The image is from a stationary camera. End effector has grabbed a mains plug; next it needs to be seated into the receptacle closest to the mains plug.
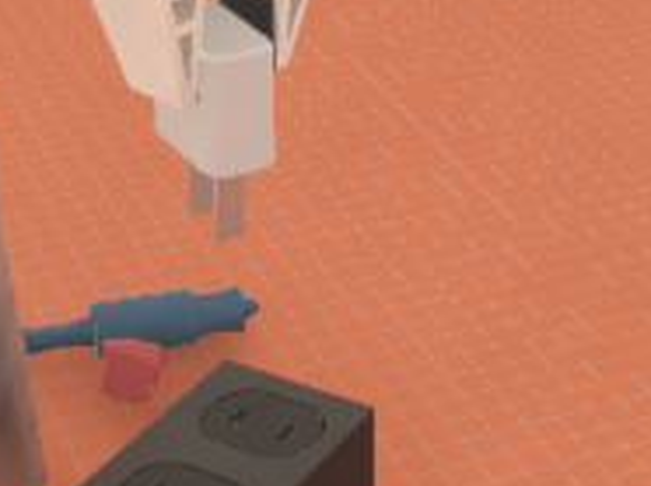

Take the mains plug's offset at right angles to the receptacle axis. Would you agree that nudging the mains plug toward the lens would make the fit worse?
No

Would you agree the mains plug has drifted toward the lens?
No

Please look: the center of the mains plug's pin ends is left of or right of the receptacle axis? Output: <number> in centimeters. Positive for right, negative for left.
-0.85

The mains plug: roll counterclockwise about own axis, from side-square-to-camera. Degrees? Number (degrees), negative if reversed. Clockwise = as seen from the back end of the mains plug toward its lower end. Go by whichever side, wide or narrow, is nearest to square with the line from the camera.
25.7

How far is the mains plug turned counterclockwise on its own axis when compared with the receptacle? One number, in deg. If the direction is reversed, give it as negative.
-30.1

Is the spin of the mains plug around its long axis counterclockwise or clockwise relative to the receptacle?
clockwise

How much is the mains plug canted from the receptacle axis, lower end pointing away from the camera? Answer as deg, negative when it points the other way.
-0.5

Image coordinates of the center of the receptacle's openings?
[262, 422]

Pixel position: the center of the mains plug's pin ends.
[216, 225]

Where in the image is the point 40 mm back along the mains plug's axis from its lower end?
[211, 52]

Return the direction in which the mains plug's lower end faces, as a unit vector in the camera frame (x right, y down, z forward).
[-0.01, 0.86, 0.51]

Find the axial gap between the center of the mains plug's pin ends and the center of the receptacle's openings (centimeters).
4.82 cm

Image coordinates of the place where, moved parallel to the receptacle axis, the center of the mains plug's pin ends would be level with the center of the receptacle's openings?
[224, 411]
